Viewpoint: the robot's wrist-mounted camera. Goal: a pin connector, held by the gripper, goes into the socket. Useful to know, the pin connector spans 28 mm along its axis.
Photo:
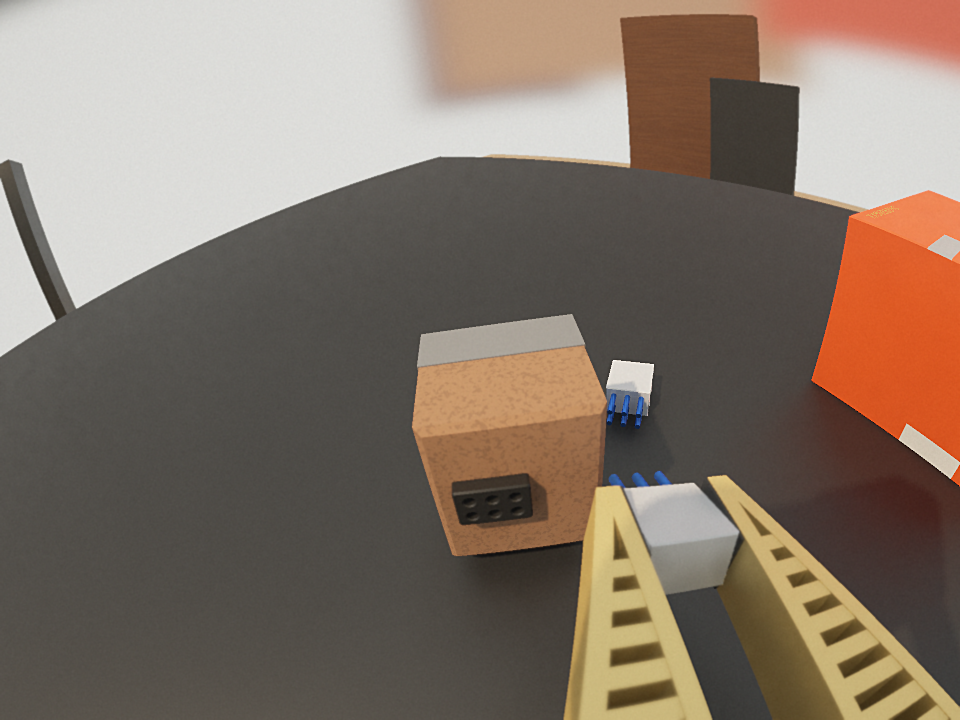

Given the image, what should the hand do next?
Swing the pin connector's tail end 5.3° left and 19.4° farther from the camera, pivoting on its leading end. Turn it 9.2° counterclockwise, as seen from its tail end. Shift the pin connector 30 mm left and 2 mm farther from the camera. Then guide it straight in.
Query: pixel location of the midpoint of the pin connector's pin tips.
(634, 487)
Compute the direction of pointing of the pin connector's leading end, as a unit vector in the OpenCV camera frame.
[-0.05, -0.23, 0.97]
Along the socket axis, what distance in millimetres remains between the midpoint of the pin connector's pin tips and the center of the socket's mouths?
5 mm
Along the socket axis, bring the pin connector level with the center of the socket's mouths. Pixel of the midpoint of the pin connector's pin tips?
(628, 470)
